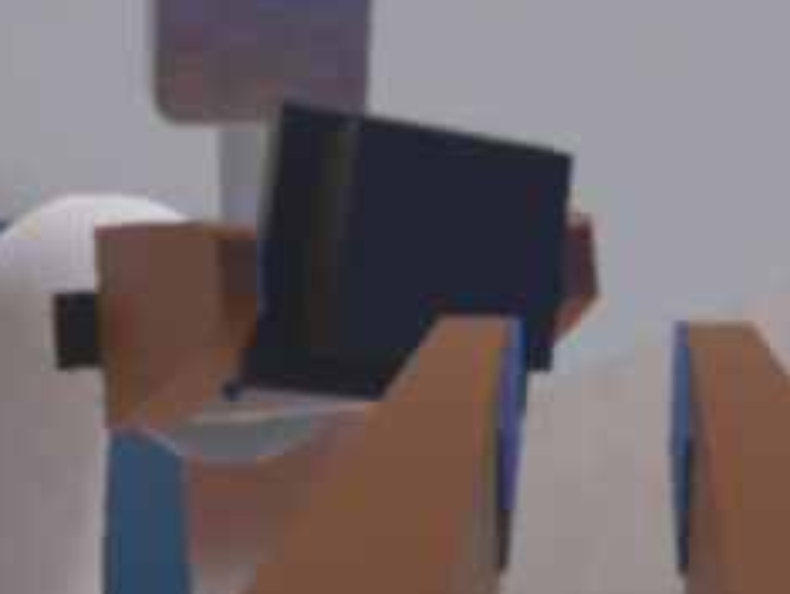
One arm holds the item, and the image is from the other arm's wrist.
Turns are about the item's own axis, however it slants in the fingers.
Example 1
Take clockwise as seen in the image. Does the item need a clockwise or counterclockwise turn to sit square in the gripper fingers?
Counterclockwise
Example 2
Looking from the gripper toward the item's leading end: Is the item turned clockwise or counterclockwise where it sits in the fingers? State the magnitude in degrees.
11° counterclockwise
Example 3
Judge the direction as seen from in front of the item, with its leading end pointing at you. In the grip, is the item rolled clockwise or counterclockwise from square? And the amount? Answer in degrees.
11° clockwise
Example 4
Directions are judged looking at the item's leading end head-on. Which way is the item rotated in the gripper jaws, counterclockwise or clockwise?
Clockwise
